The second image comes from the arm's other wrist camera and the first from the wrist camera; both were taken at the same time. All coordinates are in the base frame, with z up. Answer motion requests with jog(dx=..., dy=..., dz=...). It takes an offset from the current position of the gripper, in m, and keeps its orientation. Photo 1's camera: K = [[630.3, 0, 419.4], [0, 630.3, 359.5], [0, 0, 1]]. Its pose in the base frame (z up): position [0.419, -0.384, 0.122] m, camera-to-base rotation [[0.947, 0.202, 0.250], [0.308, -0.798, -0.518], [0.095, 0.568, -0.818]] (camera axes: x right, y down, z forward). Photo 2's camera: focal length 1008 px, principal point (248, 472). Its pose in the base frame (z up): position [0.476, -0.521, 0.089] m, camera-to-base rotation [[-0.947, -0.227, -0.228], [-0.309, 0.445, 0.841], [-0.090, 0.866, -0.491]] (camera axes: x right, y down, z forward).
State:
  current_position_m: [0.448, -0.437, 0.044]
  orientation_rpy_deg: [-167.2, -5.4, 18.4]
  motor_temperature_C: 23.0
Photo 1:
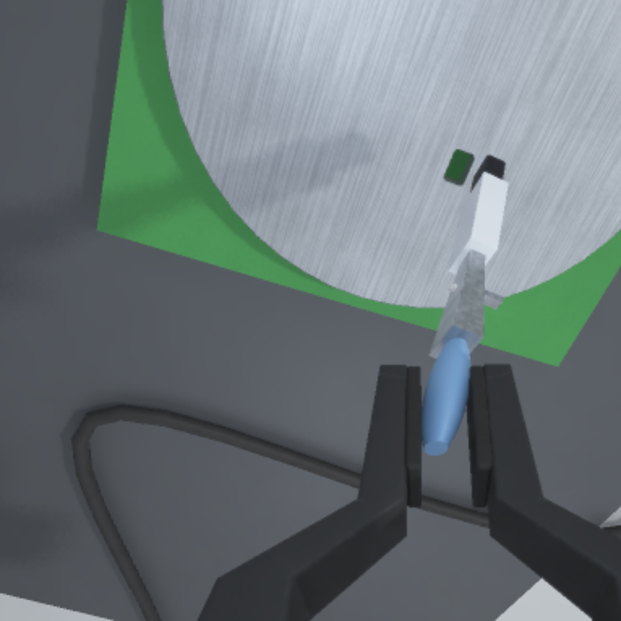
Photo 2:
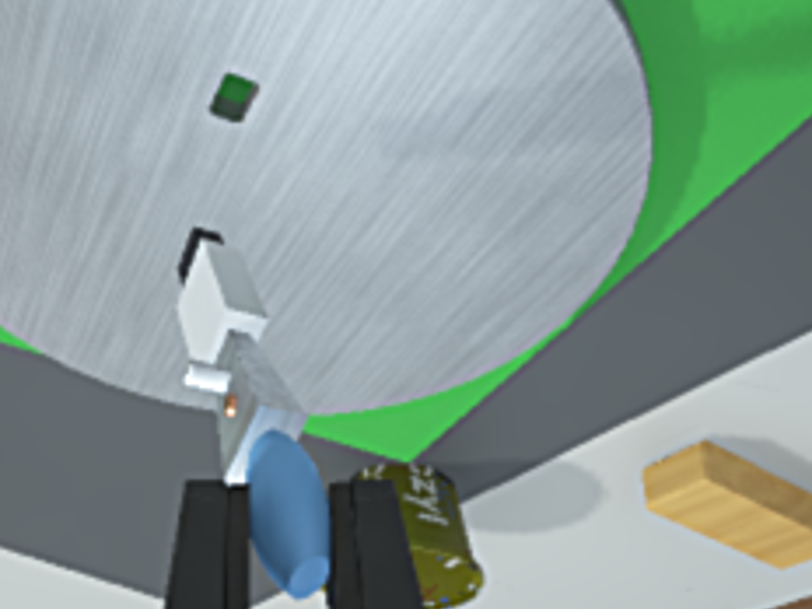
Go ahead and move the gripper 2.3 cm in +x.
jog(dx=0.023, dy=0.000, dz=0.000)
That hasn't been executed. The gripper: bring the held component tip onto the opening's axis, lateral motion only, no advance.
jog(dx=0.000, dy=-0.007, dz=0.000)
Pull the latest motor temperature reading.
23.0 C
